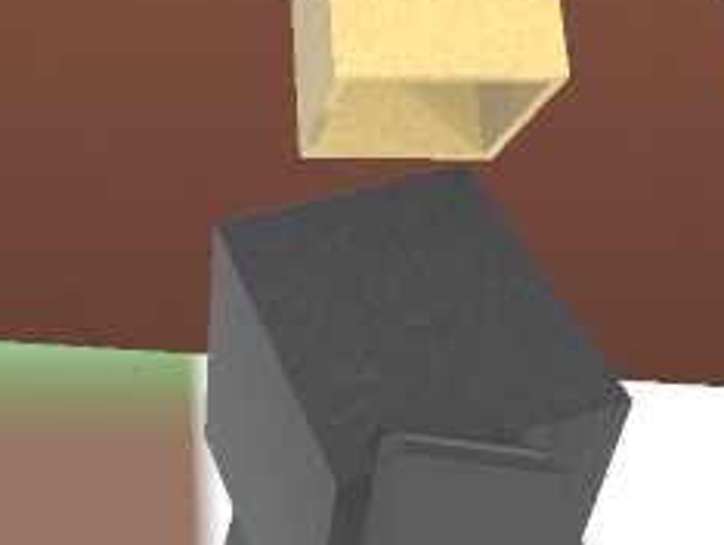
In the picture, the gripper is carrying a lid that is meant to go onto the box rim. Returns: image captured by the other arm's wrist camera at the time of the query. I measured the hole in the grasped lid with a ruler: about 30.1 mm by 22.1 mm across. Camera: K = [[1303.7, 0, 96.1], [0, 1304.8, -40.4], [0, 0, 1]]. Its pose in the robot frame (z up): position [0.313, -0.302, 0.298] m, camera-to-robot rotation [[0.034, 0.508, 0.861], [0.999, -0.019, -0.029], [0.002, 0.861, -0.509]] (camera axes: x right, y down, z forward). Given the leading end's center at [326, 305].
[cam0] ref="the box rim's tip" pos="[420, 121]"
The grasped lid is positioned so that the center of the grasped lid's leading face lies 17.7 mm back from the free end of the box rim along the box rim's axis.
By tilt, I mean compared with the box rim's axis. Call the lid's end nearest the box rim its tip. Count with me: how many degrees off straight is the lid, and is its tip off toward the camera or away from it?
27 degrees, away from the camera.
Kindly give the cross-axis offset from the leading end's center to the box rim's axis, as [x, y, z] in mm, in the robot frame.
[-5.7, 9.9, 0.9]
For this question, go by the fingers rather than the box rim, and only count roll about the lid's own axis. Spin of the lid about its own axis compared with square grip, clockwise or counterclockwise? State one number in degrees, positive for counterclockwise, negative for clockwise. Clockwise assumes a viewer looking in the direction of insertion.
-10
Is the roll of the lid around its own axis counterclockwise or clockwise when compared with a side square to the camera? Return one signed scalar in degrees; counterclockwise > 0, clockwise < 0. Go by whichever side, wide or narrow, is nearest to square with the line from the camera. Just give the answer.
-22
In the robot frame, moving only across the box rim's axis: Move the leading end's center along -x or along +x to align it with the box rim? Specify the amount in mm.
5.7 mm -x
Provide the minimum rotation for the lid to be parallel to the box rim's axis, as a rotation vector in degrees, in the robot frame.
[18, 29, -2]
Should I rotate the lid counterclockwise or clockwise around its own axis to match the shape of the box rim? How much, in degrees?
5° counterclockwise
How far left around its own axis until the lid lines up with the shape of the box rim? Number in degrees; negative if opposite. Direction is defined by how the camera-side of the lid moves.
5
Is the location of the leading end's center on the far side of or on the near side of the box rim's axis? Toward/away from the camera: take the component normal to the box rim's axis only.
far side
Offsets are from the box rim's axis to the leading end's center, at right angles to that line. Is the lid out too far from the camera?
Yes
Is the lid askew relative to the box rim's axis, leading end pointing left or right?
left
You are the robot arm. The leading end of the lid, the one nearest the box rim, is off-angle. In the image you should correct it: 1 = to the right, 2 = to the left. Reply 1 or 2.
1
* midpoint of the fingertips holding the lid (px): [388, 399]
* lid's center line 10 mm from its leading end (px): [369, 386]
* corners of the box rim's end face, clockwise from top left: [334, 76], [569, 76], [491, 158], [299, 158]
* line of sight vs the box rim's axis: 74°
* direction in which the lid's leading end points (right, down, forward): [-0.27, -0.57, 0.78]
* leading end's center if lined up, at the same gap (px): [436, 297]
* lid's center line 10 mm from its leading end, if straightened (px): [332, 409]
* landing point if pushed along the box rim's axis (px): [317, 136]
